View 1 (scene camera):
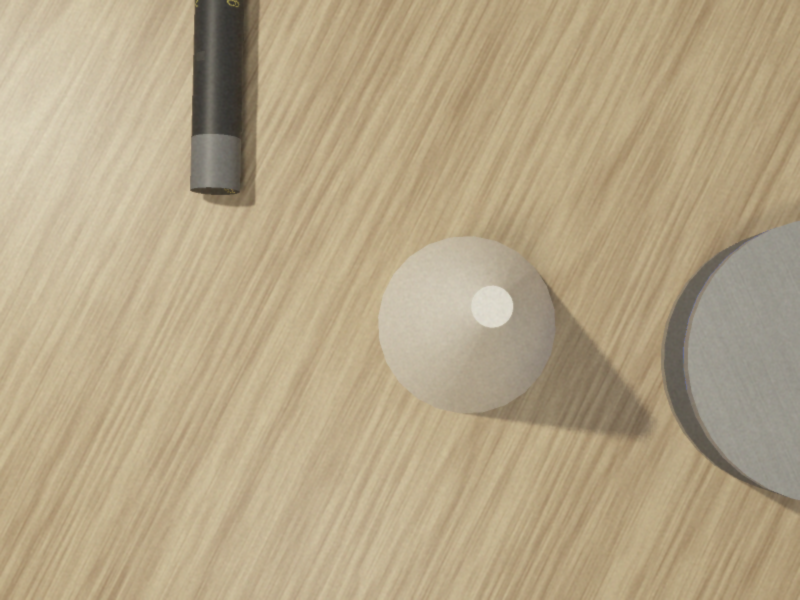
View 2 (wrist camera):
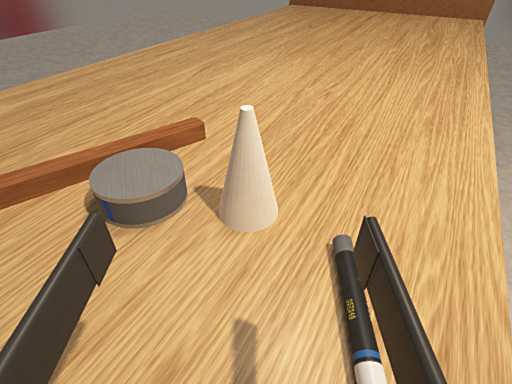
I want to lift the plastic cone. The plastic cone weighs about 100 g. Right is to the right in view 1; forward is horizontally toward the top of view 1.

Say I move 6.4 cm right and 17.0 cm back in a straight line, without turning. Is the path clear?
No.
